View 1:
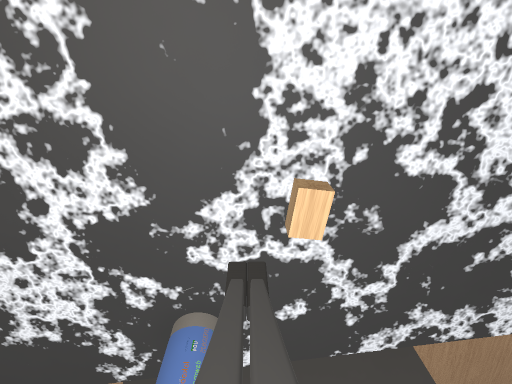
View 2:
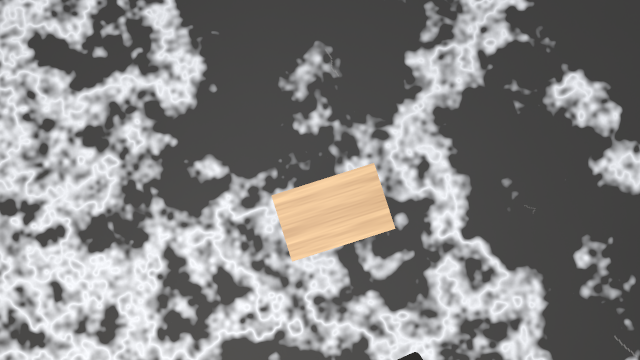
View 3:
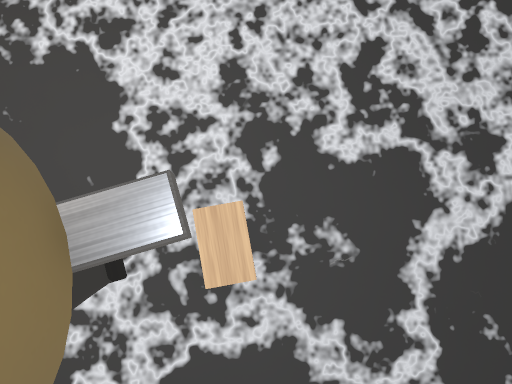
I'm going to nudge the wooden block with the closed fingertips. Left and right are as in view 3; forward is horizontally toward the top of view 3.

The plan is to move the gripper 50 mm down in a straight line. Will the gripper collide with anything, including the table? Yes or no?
No
